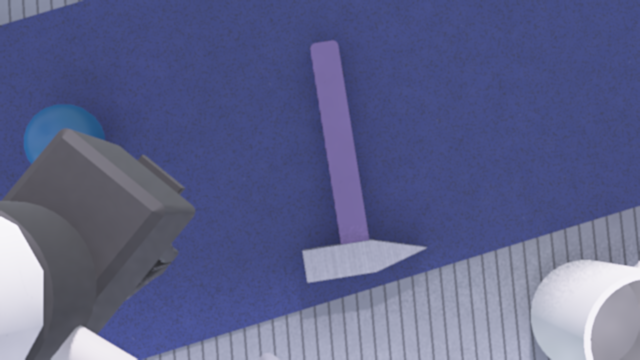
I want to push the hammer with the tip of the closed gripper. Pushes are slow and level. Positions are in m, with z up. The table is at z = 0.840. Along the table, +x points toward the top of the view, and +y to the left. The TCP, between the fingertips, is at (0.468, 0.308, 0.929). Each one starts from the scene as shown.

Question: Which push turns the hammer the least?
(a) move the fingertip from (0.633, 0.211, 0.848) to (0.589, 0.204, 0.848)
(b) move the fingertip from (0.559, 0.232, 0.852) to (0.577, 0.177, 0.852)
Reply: (a)

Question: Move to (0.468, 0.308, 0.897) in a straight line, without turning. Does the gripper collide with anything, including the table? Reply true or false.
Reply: false

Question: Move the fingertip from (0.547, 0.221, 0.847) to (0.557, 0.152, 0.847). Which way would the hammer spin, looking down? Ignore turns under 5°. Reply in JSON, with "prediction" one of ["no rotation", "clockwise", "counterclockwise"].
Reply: {"prediction": "clockwise"}

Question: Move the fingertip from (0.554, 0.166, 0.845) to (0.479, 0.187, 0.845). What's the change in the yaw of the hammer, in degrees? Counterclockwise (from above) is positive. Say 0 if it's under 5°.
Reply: 42

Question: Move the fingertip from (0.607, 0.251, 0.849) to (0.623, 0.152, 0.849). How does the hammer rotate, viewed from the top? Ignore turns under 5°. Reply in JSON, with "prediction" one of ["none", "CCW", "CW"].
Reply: {"prediction": "CW"}

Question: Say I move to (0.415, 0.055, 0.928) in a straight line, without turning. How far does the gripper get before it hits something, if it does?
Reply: About 0.249 m

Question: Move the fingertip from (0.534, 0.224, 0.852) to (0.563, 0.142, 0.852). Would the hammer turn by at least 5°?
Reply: Yes

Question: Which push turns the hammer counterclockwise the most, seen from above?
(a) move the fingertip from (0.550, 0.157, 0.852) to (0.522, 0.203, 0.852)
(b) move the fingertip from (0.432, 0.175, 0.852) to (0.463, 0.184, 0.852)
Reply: (a)

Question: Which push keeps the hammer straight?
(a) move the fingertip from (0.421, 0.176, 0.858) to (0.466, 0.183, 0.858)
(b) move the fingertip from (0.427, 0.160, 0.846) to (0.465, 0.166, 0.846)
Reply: (a)
